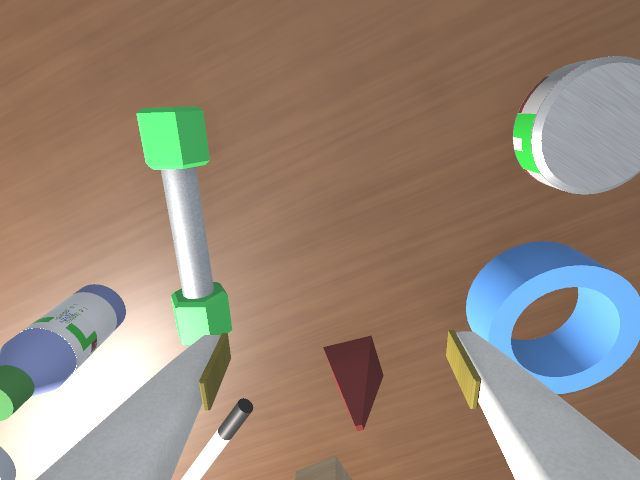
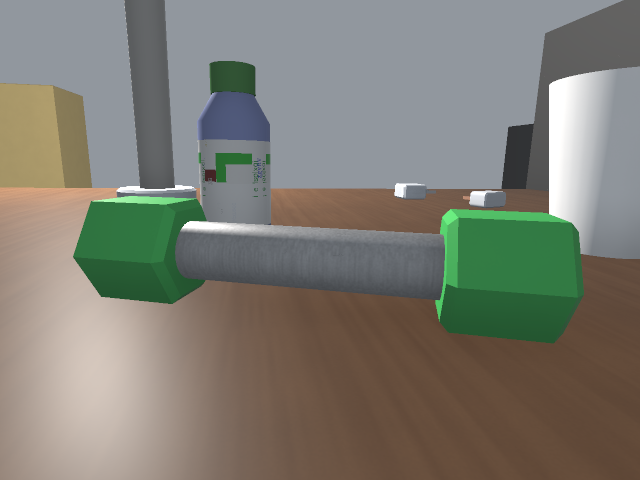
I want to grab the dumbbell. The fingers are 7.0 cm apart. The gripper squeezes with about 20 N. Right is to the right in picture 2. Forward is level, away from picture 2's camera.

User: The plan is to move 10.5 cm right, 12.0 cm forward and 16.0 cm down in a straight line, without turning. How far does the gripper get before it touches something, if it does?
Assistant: About 21.2 cm
